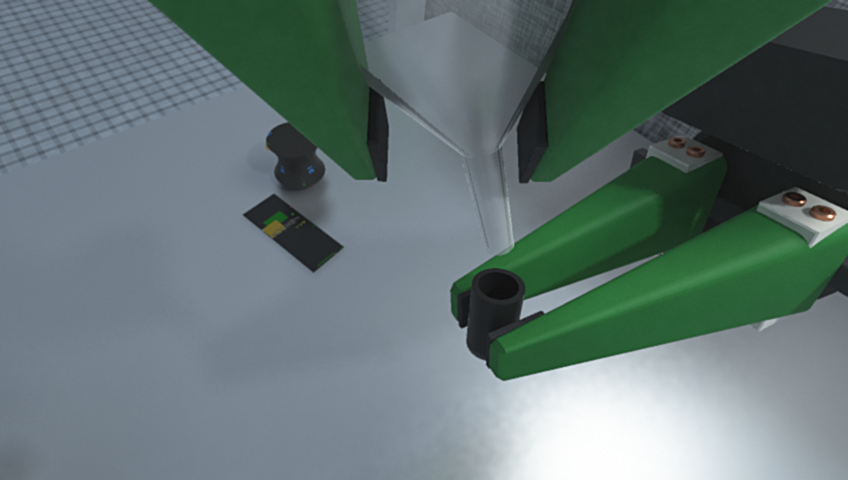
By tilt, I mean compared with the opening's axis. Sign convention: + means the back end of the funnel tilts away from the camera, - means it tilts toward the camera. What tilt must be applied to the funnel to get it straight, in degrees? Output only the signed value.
+4

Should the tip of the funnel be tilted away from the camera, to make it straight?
No

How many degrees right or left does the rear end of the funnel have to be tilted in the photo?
14° right.

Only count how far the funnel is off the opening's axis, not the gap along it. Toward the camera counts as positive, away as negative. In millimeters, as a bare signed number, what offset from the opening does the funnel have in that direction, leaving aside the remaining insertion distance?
-1.6

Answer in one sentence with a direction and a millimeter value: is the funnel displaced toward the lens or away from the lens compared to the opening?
It is displaced 1.6 mm away from the lens.

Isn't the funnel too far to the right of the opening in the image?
No

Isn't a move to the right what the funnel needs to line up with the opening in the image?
Yes

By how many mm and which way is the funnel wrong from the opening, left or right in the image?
1.3 mm left
